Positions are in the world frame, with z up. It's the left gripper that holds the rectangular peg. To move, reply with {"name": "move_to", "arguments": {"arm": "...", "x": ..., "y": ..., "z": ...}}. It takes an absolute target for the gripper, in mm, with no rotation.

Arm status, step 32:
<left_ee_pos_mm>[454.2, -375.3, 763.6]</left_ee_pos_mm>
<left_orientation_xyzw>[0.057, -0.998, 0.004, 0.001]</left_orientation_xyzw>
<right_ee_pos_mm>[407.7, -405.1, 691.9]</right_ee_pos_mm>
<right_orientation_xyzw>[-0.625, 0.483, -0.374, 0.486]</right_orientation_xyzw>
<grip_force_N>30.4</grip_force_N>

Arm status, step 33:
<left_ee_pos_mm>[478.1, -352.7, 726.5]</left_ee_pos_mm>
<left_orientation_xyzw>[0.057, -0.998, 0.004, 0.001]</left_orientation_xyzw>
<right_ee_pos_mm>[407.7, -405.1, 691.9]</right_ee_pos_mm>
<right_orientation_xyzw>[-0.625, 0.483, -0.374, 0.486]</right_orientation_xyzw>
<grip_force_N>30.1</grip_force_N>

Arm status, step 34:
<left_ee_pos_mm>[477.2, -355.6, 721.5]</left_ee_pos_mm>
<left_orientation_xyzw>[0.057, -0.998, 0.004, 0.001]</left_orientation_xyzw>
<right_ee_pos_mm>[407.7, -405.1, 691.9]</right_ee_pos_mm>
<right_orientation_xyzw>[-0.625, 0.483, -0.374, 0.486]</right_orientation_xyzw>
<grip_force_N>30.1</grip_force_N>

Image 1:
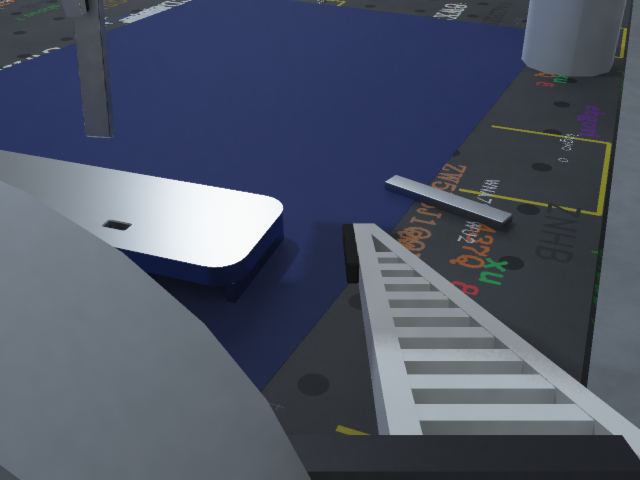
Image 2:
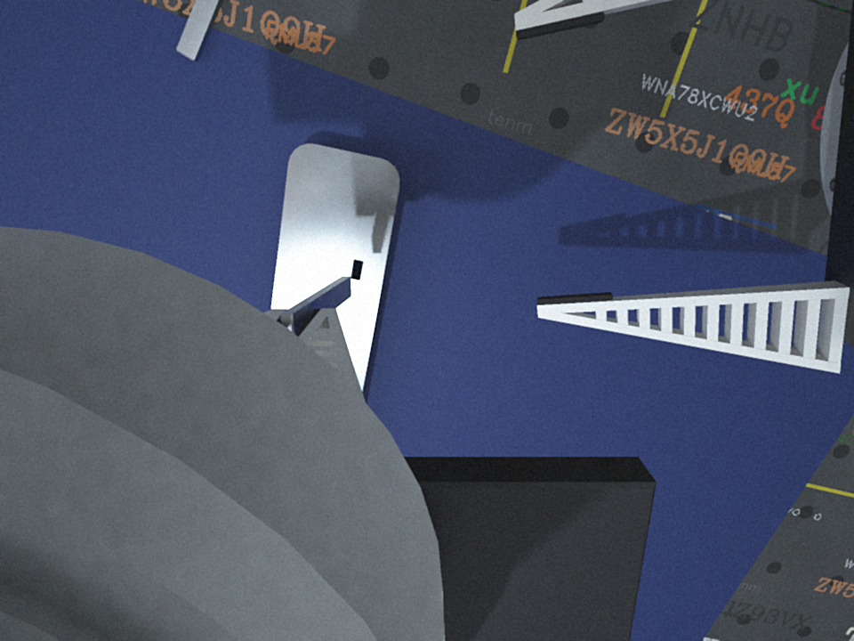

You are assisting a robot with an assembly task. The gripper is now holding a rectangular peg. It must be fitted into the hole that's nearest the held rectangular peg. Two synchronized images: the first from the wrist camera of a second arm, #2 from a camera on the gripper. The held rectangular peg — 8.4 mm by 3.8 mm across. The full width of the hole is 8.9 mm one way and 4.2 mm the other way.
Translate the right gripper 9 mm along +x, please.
{"name": "move_to", "arguments": {"arm": "right", "x": 416.7, "y": -405.1, "z": 691.9}}
